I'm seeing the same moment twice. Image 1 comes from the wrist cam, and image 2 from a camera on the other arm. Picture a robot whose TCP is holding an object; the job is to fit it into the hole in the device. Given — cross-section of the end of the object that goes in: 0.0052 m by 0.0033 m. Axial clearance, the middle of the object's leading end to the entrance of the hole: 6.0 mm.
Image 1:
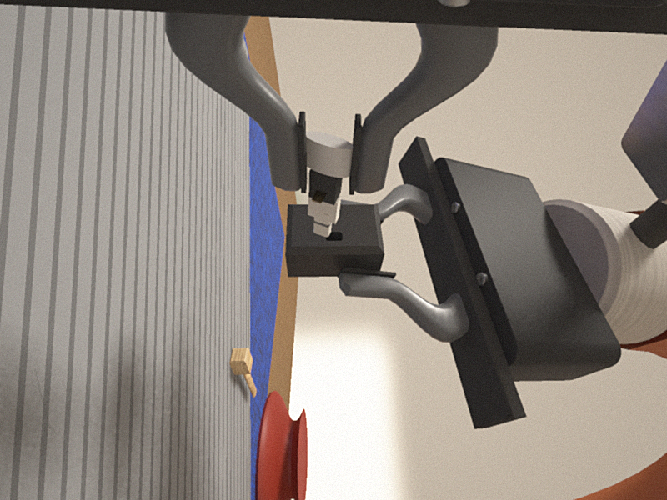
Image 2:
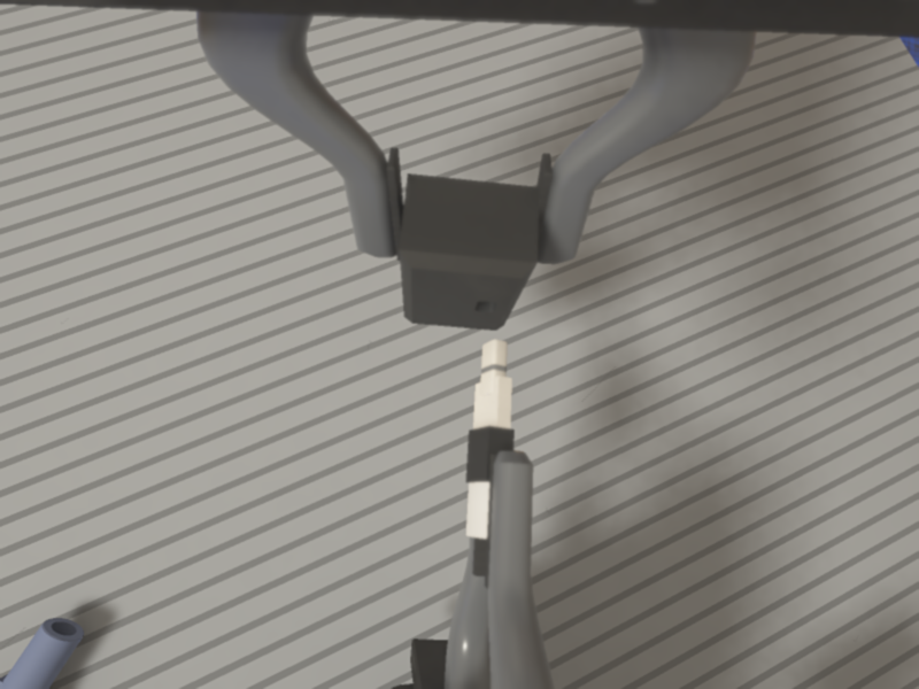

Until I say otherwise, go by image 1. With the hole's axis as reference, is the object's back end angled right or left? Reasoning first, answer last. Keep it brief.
Tip at (322, 231)
30 mm back along its center line: (327, 159)
If it were straight, that would be at (323, 159)
The difference has a component of 3.9 px right
At about 3.9 px/mm, that's 3.9 / 3.9 = 1.0 mm
Its back end leans asin(1.0 / 30) = 2° that way, so its tip points left
Answer: Right

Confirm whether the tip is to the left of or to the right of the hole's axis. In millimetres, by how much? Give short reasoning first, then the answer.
Tip at (322, 231), hole at (334, 236)
Gap along the axis ≈ 6.0 mm
Pushed straight in, it lands at (322, 242)
Its miss has a component of 11.7 px left
Scale that way ≈ 2.96 px/mm
Offset = 11.7 / 2.96 = 4.0 mm
Answer: Left, 4.0 mm

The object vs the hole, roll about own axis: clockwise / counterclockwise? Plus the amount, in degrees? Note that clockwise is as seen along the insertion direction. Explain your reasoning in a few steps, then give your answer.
Across its tip, its midline runs from (314, 228) to (329, 234)
Matched to the hole, that would run from (314, 231) to (330, 231)
So it's rolled about 23° clockwise
Answer: Clockwise, 23°

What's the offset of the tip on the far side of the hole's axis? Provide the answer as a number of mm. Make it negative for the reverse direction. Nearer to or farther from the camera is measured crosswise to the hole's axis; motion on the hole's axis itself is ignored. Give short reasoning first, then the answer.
Image 1: tip at (322, 231), hole at (334, 236)
Image 2: tip at (494, 343), hole at (486, 306)
Let g be the gap along the axis, d the offset away from image 1's camera, and s the offset to the right in image 1
s ≈ -4.0 mm
In image 1 it looks 1.3 mm out along the axis: 0.61 g + 0.8 d + 0.02 s = 1.3
In image 2 it looks 7.2 mm out along the axis: 0.94 g - 0.06 d - 0.35 s = 7.2
Solving: g = 6.0 mm, d = -2.8 mm
Answer: -2.8

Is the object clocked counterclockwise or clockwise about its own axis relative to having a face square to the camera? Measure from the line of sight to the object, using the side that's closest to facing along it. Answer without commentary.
Clockwise

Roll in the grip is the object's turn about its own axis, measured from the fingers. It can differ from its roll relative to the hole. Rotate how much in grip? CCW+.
+20°
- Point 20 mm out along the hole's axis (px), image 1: (336, 195)
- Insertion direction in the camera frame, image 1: [-0.04, 0.57, 0.82]
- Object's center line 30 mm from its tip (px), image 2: (487, 501)
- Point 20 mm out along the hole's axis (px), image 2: (480, 409)
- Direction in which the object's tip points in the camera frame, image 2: [0.06, -0.95, 0.31]
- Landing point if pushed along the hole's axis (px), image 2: (496, 315)
